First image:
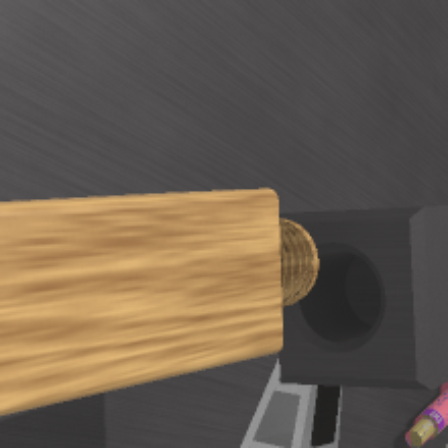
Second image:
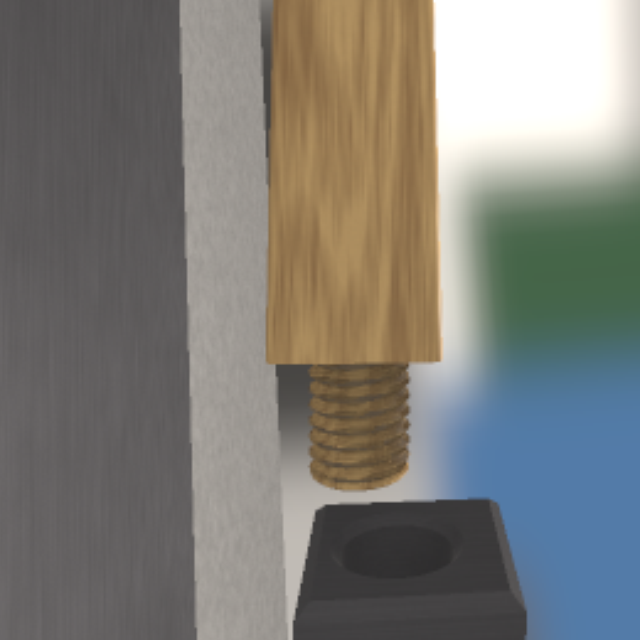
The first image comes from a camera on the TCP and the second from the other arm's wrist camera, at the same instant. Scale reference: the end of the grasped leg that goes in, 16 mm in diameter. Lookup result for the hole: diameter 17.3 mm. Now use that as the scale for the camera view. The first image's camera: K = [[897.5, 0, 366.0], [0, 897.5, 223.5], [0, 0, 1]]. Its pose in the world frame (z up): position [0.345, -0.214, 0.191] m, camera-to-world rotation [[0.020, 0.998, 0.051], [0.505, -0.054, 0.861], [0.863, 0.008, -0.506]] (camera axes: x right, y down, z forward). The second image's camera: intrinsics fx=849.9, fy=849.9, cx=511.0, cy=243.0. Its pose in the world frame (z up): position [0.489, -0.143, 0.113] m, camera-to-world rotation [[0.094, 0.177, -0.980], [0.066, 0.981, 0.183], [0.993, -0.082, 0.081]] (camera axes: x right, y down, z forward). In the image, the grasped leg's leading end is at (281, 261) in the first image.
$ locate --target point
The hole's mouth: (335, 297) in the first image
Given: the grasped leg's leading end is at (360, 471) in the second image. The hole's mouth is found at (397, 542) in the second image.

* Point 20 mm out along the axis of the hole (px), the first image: (279, 310)
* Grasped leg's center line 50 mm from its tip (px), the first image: (83, 288)
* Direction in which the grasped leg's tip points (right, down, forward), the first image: [0.42, -0.03, 0.91]
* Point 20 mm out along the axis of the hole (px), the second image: (398, 418)
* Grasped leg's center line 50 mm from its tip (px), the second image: (358, 157)
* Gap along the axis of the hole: 9 mm
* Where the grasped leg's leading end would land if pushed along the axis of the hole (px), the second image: (360, 521)
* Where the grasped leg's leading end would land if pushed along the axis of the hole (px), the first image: (305, 258)
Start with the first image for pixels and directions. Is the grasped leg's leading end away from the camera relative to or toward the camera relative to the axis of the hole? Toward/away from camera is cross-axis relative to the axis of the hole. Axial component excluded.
Away
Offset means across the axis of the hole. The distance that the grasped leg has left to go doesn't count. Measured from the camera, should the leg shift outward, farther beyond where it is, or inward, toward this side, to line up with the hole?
Inward
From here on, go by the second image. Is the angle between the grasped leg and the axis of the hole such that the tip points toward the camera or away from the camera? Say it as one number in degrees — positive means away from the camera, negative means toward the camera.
0
